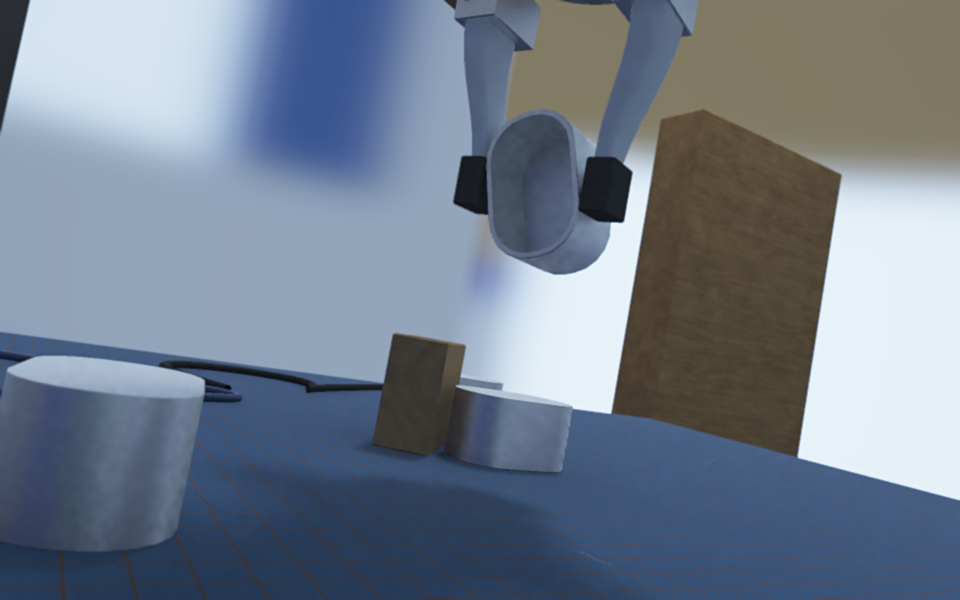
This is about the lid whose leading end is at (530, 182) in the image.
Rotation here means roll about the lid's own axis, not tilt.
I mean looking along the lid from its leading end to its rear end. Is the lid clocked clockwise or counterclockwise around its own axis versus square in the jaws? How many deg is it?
16 deg counterclockwise
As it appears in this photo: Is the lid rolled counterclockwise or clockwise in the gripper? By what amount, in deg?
16 deg counterclockwise
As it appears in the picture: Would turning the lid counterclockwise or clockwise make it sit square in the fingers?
clockwise
